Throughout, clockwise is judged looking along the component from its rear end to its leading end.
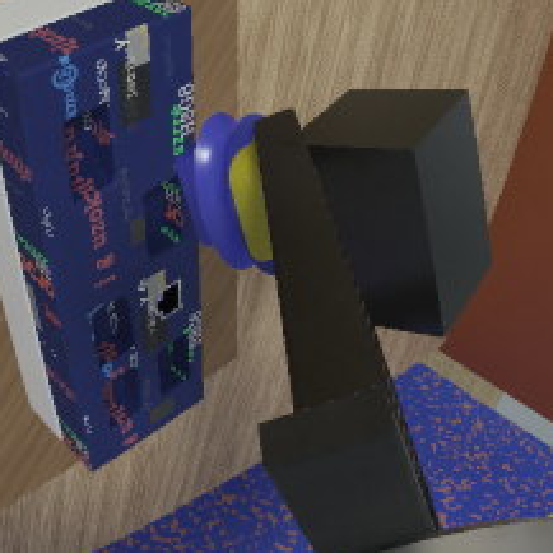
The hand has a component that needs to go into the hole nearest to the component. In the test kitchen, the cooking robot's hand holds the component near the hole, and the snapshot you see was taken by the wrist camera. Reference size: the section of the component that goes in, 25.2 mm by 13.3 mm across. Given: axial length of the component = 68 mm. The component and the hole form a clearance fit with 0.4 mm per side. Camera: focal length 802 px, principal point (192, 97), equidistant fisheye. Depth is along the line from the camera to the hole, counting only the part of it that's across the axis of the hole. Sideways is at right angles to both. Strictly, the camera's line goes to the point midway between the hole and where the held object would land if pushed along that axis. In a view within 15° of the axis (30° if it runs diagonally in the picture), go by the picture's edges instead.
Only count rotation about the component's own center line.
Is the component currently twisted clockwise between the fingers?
yes

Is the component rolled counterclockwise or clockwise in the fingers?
clockwise
